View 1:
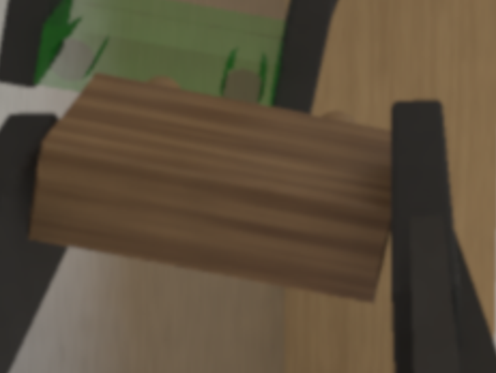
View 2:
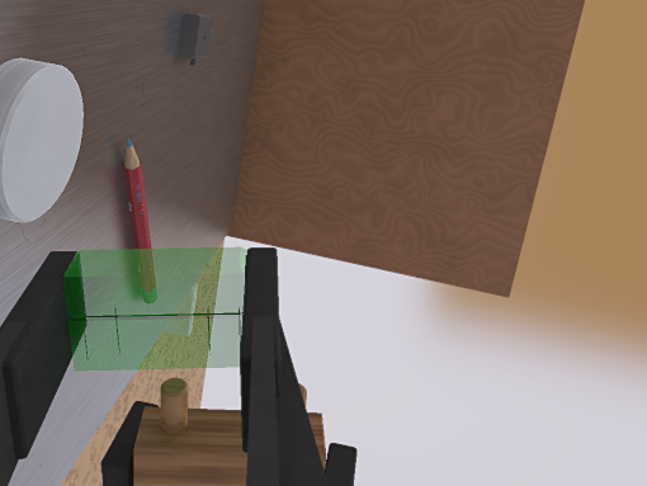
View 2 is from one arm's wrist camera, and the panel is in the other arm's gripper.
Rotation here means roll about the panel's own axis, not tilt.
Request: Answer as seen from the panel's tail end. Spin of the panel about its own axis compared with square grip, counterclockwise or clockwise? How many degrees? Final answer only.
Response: clockwise, 14 degrees
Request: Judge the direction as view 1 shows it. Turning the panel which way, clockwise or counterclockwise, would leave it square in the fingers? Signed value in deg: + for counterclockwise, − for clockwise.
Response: 14
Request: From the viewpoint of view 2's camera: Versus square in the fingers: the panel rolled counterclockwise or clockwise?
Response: counterclockwise
